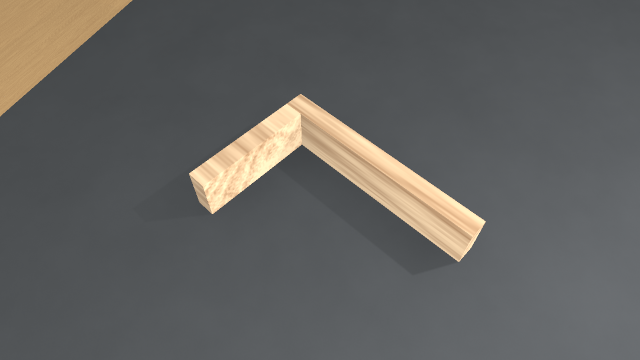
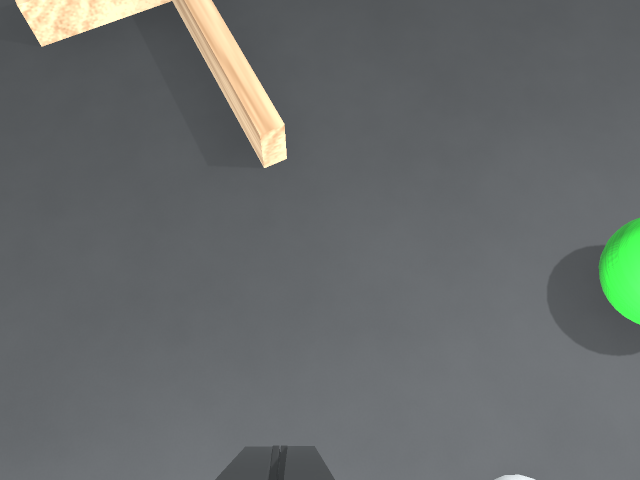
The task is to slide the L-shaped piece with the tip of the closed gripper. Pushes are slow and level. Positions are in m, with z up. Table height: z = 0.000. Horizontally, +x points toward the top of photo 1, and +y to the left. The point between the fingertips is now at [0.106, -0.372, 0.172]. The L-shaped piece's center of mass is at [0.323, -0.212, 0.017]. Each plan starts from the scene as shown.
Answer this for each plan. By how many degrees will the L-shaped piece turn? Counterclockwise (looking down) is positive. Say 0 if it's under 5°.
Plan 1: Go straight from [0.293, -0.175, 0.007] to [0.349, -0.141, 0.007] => -17
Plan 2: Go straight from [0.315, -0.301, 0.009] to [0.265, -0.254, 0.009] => -26
